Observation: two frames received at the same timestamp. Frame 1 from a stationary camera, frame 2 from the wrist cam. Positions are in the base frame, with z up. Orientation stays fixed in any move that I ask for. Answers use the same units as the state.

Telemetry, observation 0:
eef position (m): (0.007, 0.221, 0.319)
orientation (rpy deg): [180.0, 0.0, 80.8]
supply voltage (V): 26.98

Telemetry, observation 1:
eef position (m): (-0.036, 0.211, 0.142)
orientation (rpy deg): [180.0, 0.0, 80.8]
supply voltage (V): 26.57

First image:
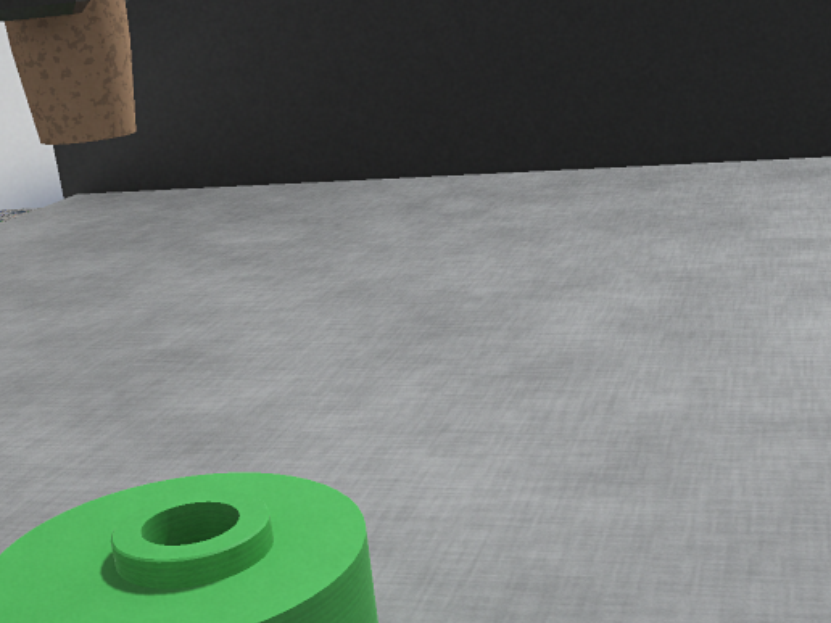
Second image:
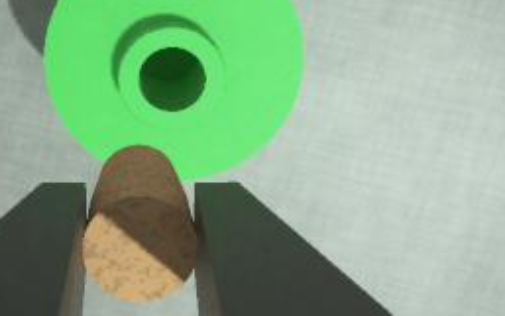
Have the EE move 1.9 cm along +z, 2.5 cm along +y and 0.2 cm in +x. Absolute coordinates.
(-0.034, 0.236, 0.161)

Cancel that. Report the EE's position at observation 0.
(0.007, 0.221, 0.319)

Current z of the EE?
0.142 m

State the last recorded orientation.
[180.0, 0.0, 80.8]
